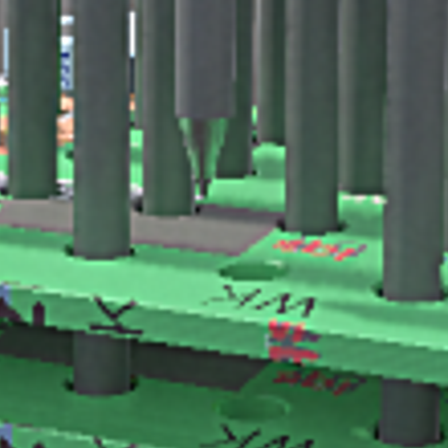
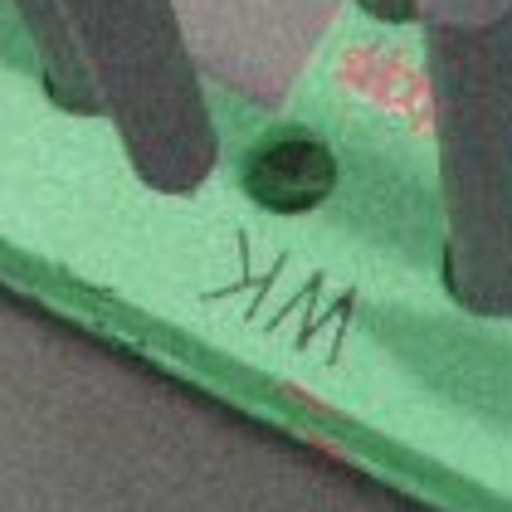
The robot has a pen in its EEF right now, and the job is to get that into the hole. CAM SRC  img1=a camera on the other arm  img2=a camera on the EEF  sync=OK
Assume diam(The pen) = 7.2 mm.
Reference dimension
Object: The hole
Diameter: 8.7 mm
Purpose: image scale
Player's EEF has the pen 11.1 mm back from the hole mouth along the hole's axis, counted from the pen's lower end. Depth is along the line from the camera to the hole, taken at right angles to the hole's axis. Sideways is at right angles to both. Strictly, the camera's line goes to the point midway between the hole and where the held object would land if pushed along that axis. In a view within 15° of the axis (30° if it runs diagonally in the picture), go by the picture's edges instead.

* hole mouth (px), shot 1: (252, 269)
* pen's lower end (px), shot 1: (203, 197)
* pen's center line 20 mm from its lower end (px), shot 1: (205, 32)
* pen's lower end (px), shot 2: (192, 196)
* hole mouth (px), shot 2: (288, 166)
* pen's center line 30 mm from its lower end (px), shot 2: (135, 54)
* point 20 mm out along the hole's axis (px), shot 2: (262, 80)
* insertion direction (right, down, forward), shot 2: [-0.01, 0.46, 0.89]
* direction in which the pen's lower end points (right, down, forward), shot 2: [-0.01, 0.47, 0.88]
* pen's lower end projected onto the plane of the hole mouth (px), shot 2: (210, 238)
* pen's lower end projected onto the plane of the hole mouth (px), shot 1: (202, 287)

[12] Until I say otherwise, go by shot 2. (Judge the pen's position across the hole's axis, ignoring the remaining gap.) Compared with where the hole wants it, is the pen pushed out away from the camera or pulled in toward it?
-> Pulled in

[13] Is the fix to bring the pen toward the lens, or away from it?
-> Away from the lens, 3.8 mm.

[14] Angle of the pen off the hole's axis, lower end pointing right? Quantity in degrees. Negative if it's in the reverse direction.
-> -0.5

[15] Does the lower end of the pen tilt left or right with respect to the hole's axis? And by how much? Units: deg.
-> left, 0.5 degrees
